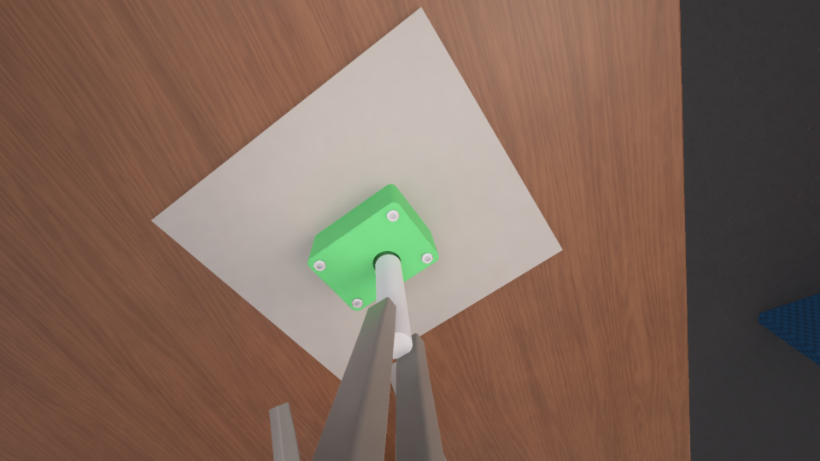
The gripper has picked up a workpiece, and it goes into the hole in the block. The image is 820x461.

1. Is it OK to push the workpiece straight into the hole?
Yes. It's lined up and straight, so slide it straight in.

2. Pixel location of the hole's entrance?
(386, 263)

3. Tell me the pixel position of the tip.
(388, 265)

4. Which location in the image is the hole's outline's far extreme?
(387, 275)

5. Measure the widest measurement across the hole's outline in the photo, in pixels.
29

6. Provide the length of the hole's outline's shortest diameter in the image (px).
24

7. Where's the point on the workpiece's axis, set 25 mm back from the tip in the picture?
(390, 295)

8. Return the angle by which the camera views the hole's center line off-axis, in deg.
31.8

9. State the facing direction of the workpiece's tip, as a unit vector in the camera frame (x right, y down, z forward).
[-0.10, -0.43, 0.90]

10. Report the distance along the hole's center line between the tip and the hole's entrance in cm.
0.23 cm

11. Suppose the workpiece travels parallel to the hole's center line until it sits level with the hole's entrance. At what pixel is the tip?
(388, 263)
